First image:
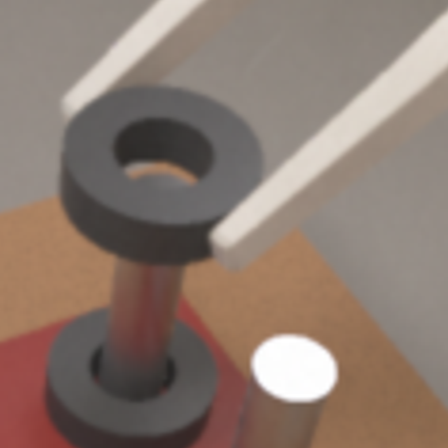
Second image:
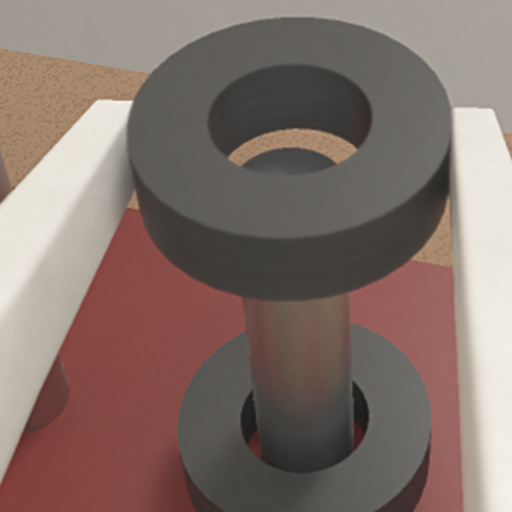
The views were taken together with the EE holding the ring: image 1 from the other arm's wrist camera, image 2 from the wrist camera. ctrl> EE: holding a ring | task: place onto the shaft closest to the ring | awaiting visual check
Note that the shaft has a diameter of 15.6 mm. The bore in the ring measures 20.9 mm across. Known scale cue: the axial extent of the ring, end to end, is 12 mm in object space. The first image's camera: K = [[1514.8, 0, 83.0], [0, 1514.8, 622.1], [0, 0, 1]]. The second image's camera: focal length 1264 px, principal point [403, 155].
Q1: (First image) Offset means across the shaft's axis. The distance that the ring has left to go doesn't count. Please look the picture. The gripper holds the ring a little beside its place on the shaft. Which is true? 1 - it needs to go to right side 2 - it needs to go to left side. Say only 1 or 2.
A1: 1

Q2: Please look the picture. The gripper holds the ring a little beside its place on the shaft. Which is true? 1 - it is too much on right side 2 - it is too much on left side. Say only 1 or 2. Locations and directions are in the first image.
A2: 2
